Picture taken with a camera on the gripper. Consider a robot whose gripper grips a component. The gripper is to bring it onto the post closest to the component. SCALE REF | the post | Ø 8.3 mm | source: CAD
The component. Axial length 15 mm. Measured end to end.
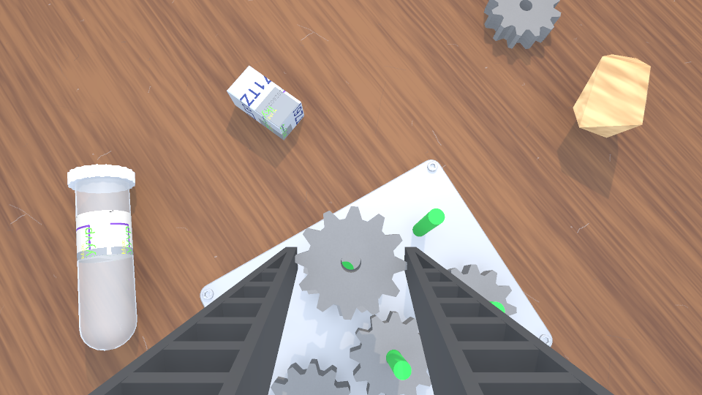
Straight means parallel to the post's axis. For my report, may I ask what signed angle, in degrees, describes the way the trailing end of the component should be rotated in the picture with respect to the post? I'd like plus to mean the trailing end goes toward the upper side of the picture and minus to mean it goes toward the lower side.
+8°
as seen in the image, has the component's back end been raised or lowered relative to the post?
it's been lowered.
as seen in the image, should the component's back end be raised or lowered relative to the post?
it should be raised.
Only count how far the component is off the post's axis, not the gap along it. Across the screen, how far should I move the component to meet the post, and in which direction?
2.5 mm to the left
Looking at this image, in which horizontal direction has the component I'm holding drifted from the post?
To the right.
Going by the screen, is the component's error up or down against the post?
The error is up on the screen.
